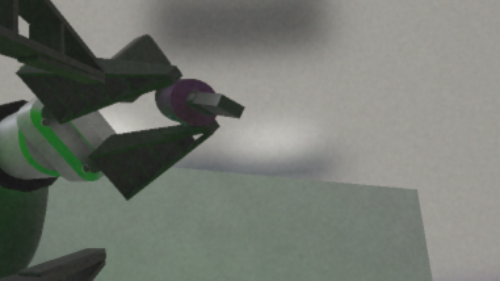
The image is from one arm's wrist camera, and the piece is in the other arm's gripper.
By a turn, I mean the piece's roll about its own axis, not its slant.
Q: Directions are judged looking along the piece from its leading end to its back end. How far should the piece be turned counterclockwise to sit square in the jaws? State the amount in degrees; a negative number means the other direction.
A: -25
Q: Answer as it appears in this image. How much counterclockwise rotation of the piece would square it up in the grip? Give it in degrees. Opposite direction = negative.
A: -25
